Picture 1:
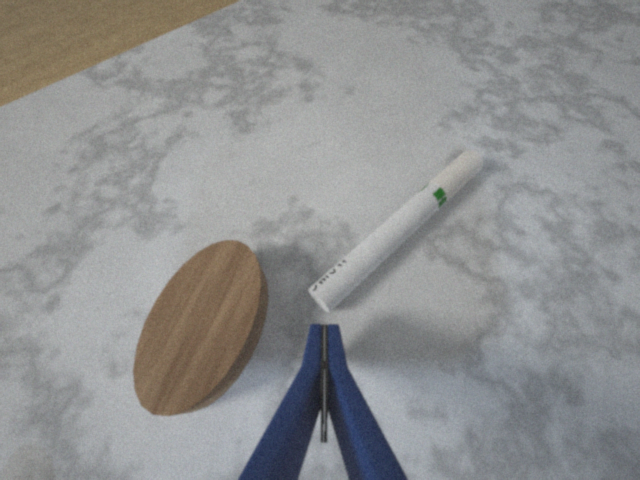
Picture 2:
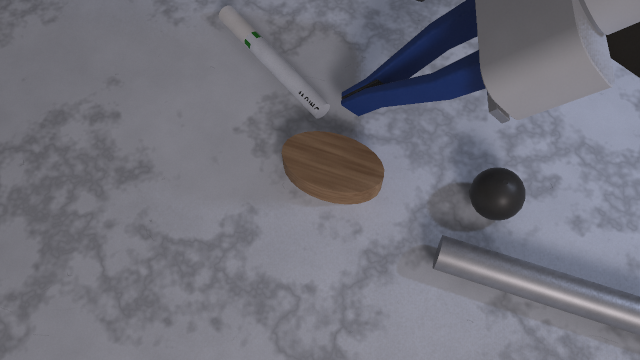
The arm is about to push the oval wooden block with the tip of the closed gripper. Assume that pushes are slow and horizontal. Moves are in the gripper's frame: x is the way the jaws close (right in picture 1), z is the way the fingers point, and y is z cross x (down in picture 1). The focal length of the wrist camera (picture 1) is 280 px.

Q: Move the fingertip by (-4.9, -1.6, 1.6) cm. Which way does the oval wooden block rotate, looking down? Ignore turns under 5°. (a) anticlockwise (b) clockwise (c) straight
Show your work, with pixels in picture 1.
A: The push goes from (324, 344) to (226, 295).
In picture 1, it goes mostly left.
The center of mass is at (209, 320).
The push's line passes above the center of mass.
Pushing left, above the center of mass, turns it counterclockwise.
Answer: a

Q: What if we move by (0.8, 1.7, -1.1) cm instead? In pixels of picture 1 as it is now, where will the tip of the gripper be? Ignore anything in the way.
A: (342, 394)

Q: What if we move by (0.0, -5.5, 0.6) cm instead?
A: (325, 224)
